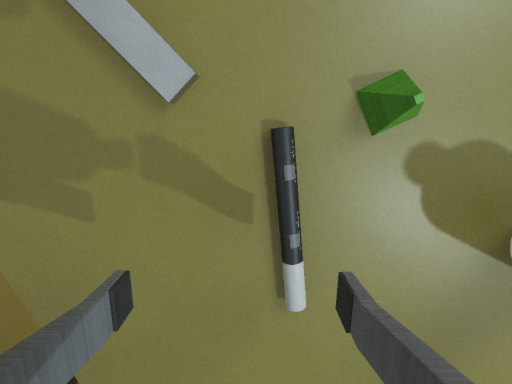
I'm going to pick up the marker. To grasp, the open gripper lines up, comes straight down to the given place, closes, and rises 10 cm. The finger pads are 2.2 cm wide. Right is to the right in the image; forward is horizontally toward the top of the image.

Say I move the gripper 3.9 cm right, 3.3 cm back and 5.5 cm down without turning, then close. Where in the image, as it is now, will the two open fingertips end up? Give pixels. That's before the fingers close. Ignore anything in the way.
(220, 286) and (365, 287)

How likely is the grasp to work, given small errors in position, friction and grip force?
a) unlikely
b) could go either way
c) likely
a
